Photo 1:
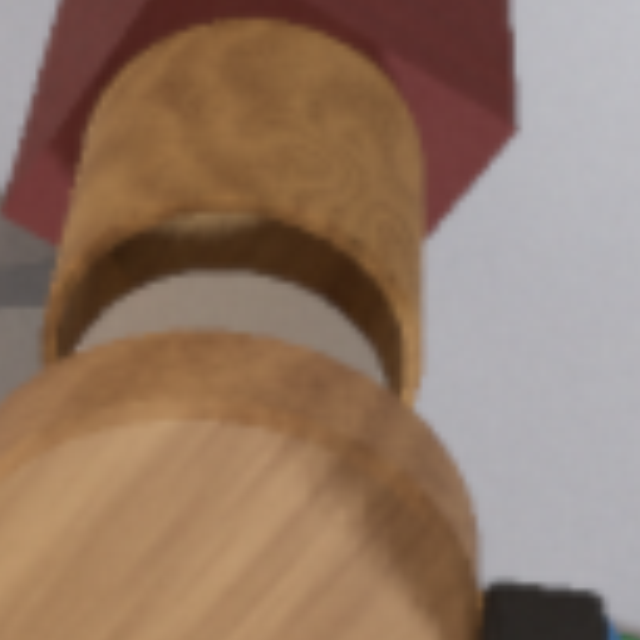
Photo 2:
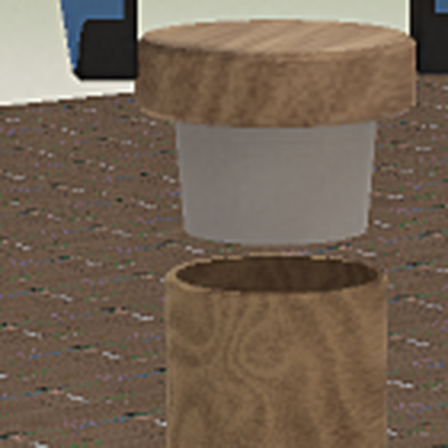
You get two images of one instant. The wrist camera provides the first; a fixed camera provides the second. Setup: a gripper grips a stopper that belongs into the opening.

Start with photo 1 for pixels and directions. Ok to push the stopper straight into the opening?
Yes. It's lined up and straight, so guide it straight in.
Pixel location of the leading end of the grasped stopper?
(225, 407)
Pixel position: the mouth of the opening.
(229, 363)
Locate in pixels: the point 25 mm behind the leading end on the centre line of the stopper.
(201, 619)
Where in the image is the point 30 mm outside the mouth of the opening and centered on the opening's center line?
(200, 610)
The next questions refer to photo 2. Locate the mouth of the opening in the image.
(276, 273)
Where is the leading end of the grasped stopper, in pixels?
(275, 228)
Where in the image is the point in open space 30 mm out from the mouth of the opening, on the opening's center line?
(276, 55)
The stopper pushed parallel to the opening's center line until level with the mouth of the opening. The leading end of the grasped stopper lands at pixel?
(275, 274)
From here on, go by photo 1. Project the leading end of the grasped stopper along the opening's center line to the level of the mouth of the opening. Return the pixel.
(231, 361)
